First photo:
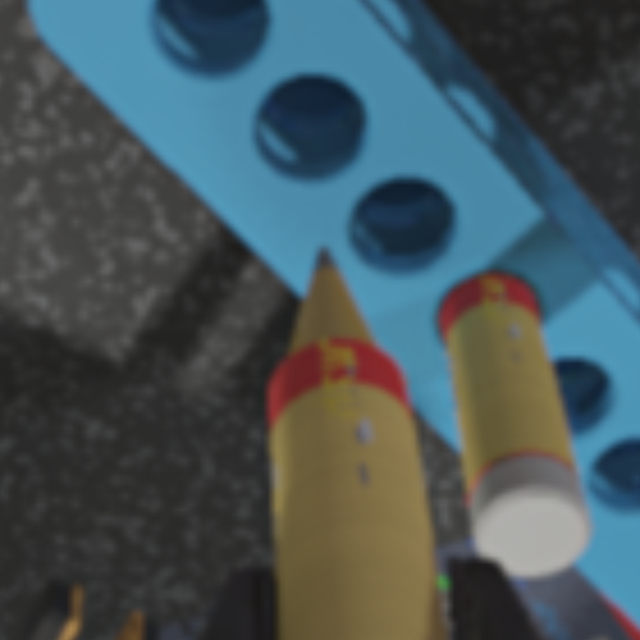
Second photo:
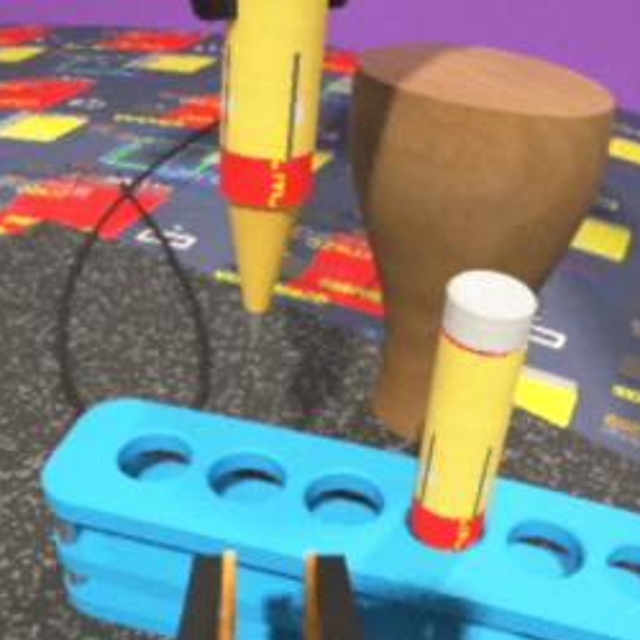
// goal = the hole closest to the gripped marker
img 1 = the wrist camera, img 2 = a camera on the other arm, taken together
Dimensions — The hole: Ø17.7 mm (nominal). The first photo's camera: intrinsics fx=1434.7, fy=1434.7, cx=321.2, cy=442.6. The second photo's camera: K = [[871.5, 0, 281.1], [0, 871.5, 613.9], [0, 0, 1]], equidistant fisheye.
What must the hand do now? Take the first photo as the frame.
Swing the gripped marker's back end 2° left, pivoting on its leading end. Move the gripped marker 0.1 cm left and 0.1 cm towards the camera. Then push it straight in.
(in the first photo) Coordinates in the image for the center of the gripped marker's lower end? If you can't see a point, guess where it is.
(323, 250)
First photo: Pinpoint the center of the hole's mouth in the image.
(312, 128)
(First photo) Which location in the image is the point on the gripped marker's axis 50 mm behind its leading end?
(348, 486)
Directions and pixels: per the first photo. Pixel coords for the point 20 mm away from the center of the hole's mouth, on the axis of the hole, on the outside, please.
(314, 187)
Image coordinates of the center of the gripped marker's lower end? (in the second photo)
(254, 341)
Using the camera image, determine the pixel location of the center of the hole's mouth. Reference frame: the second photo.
(246, 474)
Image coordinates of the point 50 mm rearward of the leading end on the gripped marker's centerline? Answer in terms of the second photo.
(270, 100)
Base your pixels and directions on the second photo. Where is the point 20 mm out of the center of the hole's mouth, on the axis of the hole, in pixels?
(246, 403)
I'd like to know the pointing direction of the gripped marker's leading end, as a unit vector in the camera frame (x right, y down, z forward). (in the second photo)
[-0.07, 0.63, 0.77]
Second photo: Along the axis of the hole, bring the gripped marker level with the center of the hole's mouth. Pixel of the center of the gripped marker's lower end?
(254, 476)
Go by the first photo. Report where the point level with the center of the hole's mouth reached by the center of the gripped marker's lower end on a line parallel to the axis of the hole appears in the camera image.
(320, 137)
